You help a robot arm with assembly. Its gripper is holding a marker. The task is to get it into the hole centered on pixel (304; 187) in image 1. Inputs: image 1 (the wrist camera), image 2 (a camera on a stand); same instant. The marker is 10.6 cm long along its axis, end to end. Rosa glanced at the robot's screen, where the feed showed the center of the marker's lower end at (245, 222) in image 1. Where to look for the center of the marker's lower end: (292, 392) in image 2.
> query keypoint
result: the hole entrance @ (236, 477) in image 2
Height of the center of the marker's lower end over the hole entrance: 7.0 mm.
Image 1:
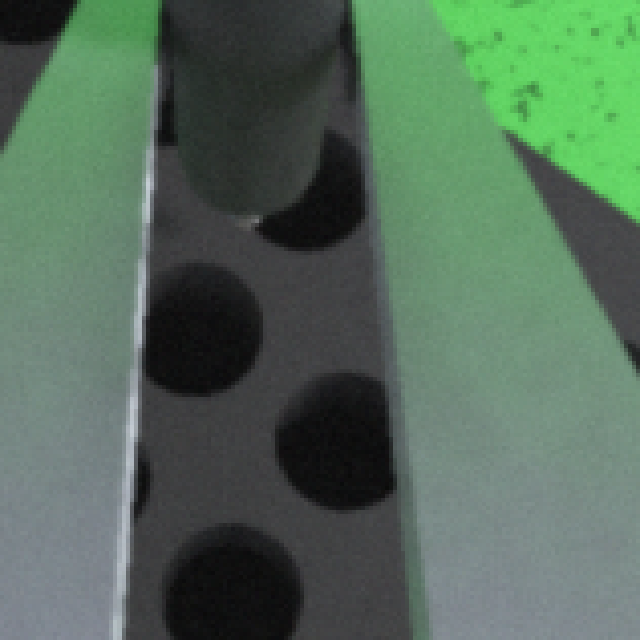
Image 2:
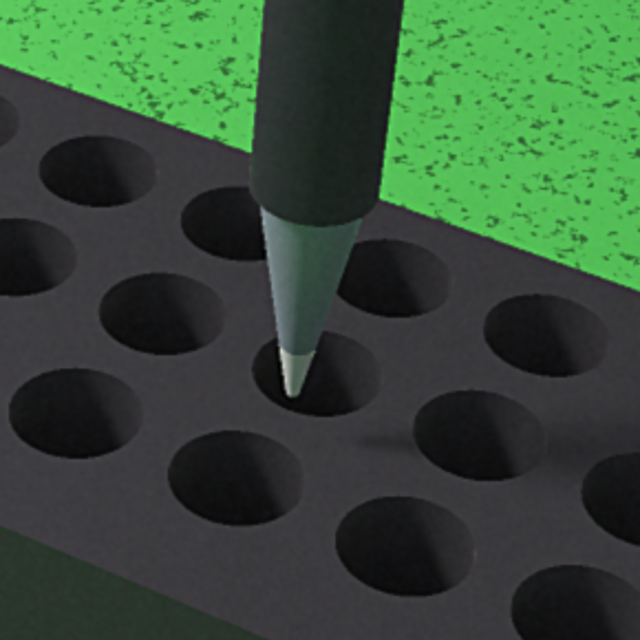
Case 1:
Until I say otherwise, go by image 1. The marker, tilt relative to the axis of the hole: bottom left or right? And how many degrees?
0 degrees

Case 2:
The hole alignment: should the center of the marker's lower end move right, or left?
right

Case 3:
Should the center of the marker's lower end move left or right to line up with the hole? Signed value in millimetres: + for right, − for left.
7.2

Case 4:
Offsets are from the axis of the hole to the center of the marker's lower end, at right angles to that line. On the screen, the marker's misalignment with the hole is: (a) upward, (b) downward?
(b) downward

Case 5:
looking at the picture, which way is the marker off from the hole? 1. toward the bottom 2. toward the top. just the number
1
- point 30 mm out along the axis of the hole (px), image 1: (316, 111)
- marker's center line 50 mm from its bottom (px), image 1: (252, 86)
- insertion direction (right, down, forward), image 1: [-0.02, 0.34, 0.94]
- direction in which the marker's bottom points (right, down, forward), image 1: [-0.02, 0.34, 0.94]
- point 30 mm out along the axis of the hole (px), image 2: (254, 275)
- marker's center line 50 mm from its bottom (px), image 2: (331, 26)
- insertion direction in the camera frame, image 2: [-0.05, 0.75, 0.66]
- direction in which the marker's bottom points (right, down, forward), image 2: [-0.05, 0.75, 0.66]
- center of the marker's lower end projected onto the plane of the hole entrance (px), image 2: (288, 436)
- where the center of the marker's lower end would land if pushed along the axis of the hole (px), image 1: (244, 237)
